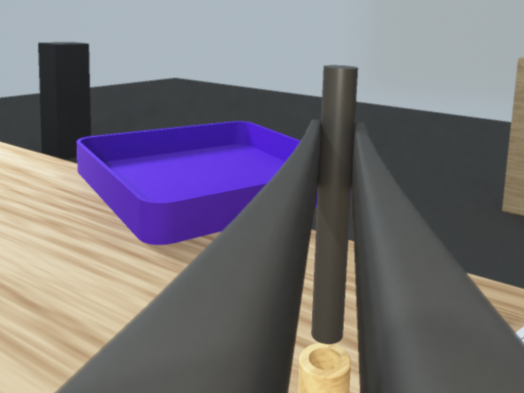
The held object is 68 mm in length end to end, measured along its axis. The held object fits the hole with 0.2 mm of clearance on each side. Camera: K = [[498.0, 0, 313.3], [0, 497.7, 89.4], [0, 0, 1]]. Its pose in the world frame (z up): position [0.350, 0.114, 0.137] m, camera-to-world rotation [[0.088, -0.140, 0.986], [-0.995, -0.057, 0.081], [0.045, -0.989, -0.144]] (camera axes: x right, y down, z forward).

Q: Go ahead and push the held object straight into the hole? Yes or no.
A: Yes. It's lined up and straight, so guide it straight in.
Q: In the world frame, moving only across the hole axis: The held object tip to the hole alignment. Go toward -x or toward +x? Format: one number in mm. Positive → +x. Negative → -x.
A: 0
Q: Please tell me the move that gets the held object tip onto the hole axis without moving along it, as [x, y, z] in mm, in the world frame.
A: [0.1, 0.1, 0.0]
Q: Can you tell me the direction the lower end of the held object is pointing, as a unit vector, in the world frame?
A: [0.00, 0.00, -1.00]
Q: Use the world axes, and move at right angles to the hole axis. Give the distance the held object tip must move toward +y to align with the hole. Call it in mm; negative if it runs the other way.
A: 0
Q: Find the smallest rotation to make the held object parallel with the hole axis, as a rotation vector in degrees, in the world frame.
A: [0, 0, 0]
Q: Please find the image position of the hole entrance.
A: (325, 358)
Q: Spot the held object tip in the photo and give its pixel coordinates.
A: (327, 334)
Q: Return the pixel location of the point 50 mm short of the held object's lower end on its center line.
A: (337, 140)
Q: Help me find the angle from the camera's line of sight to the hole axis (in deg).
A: 53°
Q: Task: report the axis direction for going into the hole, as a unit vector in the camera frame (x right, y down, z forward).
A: [-0.04, 0.99, 0.14]
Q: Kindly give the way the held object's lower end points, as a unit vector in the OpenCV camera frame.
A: [-0.04, 0.99, 0.14]
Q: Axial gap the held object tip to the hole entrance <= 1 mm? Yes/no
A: no
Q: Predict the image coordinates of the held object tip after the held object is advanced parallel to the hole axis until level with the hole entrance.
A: (325, 358)
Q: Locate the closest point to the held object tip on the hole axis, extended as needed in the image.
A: (326, 333)
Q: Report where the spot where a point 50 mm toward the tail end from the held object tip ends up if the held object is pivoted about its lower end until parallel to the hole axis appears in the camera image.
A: (337, 140)
